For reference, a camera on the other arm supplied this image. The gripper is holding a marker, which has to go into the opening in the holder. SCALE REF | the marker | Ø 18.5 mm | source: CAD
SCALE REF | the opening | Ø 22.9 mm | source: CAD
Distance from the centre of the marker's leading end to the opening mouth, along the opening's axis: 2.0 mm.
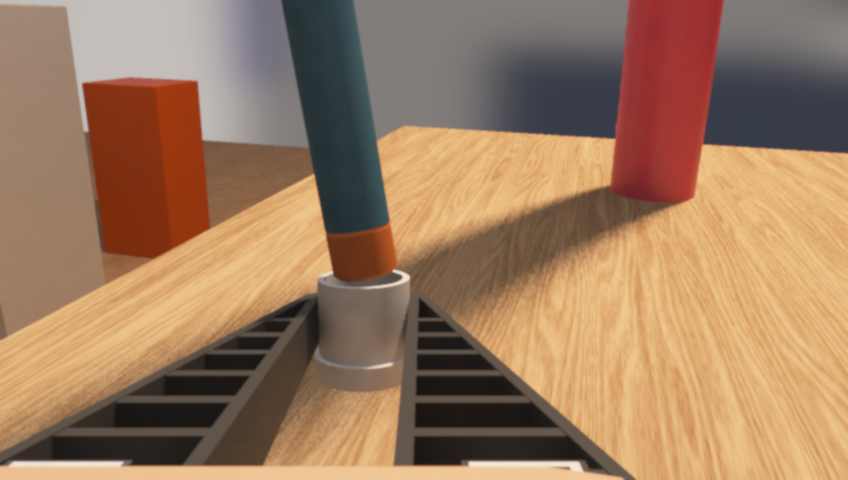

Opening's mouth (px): (363, 277)
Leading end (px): (365, 272)
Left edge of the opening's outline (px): (323, 278)
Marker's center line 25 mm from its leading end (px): (350, 186)
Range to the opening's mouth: 19.1 cm
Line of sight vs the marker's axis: 75°
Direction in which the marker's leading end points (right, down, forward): [0.15, 0.96, 0.22]
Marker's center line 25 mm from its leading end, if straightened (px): (364, 185)
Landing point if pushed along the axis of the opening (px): (366, 279)

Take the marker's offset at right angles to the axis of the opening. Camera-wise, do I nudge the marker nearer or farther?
farther

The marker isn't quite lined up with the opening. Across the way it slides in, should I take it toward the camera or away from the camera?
away

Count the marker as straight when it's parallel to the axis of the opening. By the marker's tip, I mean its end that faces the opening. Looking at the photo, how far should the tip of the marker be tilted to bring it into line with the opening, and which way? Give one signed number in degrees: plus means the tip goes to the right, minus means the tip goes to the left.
-9°

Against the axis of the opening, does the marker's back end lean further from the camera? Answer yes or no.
No

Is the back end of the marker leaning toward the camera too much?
Yes
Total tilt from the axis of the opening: 9°
